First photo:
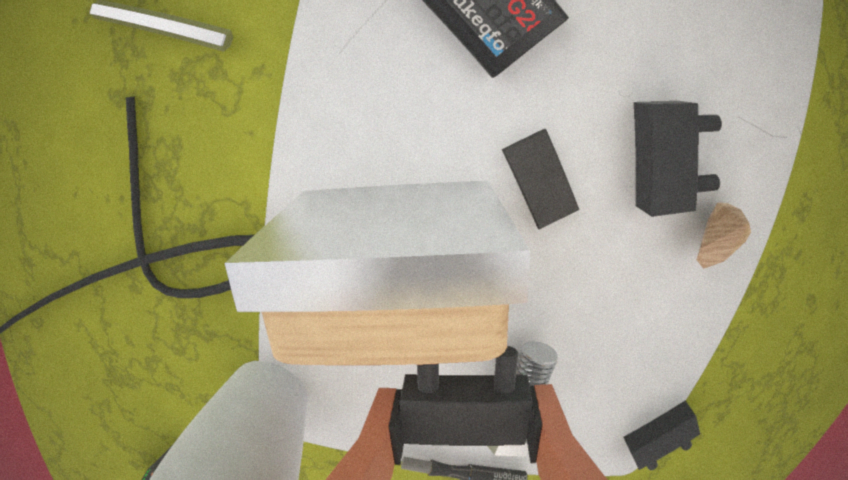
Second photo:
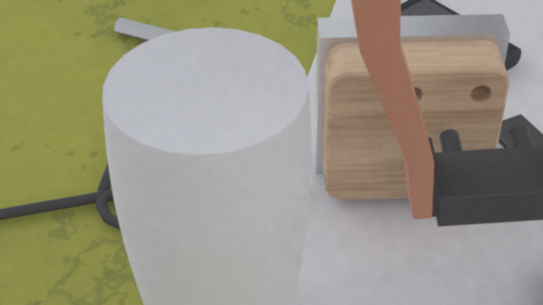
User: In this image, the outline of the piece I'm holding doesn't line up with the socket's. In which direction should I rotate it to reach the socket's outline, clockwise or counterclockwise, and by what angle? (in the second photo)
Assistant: Clockwise, 4°.
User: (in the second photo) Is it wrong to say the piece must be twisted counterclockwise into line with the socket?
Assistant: Yes
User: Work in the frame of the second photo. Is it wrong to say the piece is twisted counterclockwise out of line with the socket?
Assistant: No
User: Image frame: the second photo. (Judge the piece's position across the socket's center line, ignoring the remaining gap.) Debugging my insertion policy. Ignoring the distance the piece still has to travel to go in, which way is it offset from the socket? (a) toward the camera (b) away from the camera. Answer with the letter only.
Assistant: b
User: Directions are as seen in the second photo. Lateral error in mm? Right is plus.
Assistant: 9 mm
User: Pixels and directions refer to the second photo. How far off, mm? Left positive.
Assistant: -9 mm
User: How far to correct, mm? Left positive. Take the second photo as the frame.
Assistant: 9 mm
